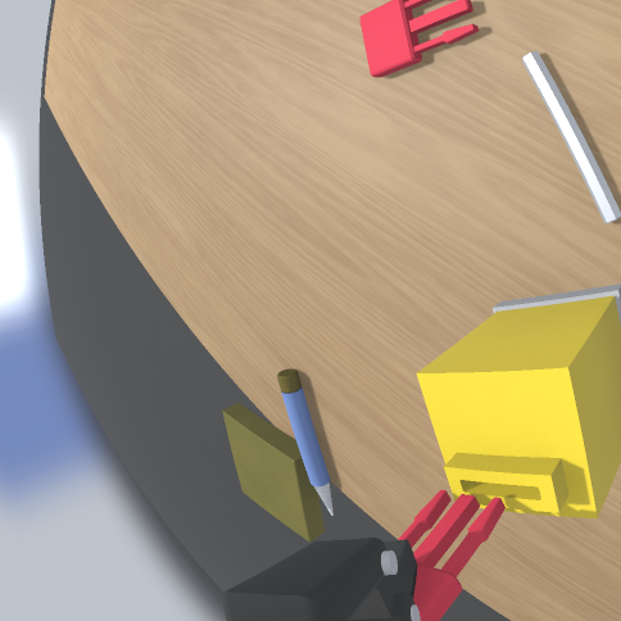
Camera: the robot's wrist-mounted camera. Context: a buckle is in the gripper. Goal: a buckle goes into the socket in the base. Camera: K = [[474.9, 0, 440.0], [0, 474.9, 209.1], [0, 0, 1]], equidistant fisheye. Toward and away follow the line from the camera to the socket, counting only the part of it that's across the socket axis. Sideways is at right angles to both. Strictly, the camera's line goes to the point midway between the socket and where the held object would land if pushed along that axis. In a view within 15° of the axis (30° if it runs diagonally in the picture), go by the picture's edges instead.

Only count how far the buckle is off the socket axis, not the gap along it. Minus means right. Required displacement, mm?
-4.4 mm

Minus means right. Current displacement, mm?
4.4 mm

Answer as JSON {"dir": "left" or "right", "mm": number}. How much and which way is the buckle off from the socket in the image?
{"dir": "left", "mm": 4.4}

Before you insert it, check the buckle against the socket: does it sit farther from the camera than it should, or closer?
Farther

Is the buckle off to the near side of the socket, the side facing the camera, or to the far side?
far

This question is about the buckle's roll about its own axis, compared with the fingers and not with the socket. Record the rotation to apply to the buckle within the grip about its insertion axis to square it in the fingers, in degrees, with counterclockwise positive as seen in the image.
-4°

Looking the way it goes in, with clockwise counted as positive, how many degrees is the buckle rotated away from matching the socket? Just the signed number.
-4

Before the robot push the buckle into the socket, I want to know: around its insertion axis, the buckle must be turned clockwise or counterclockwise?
Clockwise

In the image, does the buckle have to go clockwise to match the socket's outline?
Yes.

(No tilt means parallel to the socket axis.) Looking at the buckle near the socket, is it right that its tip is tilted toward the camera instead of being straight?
Yes

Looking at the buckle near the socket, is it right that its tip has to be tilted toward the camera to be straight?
No
